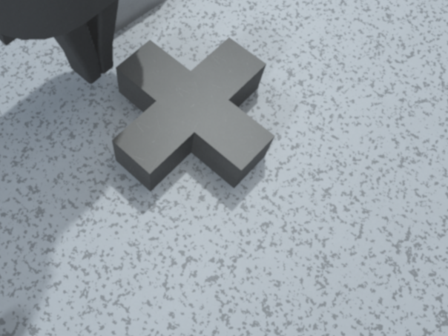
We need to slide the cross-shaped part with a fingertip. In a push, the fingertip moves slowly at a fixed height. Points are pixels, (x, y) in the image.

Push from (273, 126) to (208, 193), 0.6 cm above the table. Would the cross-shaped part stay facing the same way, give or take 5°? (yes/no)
no
